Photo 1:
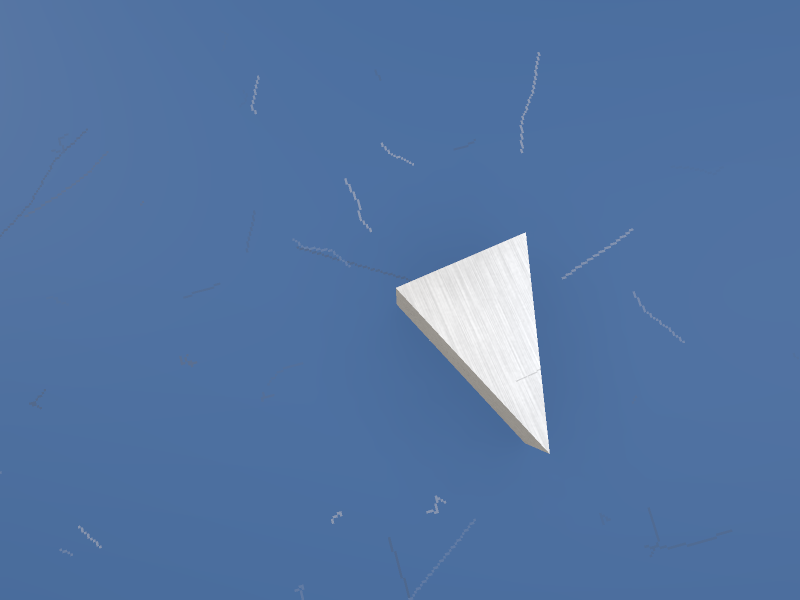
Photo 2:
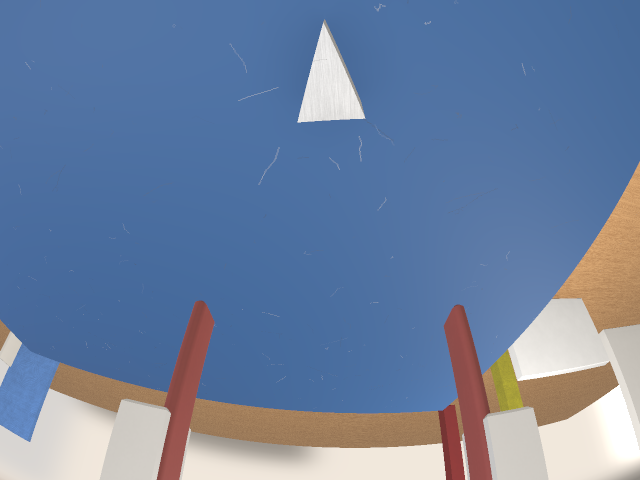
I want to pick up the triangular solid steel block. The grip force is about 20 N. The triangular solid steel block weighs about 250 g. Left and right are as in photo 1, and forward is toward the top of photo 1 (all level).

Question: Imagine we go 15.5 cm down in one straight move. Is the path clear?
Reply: No
